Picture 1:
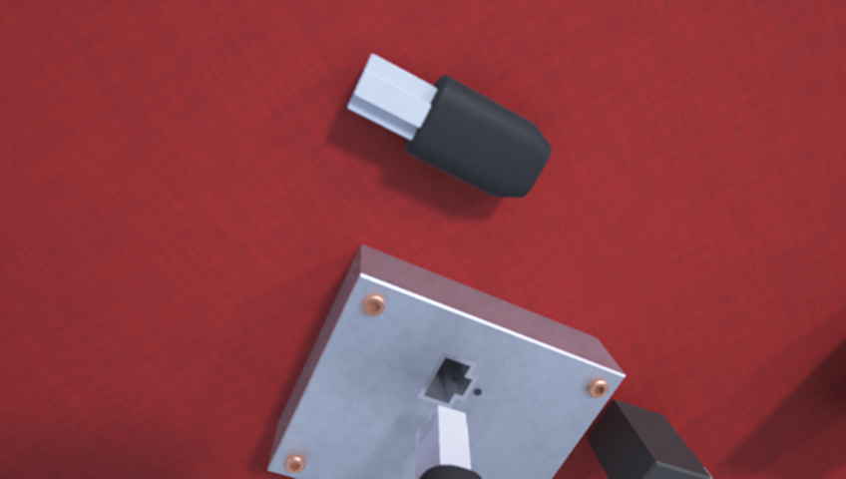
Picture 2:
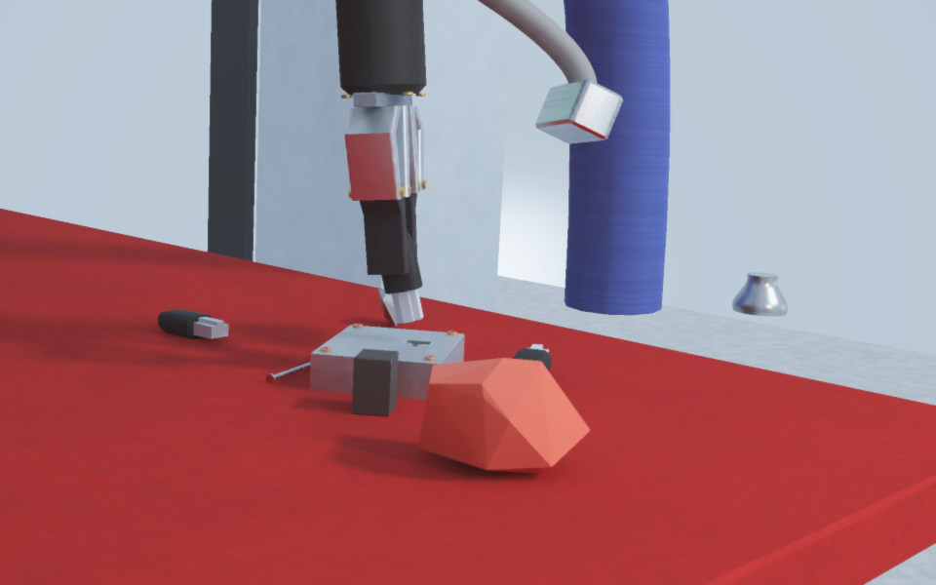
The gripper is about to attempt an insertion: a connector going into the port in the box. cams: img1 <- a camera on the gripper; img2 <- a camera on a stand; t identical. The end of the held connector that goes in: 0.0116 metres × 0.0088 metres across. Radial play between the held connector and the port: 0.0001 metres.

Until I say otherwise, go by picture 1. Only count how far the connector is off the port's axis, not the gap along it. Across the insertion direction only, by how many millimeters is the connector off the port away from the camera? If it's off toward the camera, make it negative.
+2.9 mm
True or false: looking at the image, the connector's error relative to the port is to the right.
False
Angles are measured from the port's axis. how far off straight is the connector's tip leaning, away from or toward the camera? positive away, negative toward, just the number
-12.2°
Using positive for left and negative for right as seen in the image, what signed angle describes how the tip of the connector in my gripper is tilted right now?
-7.7°
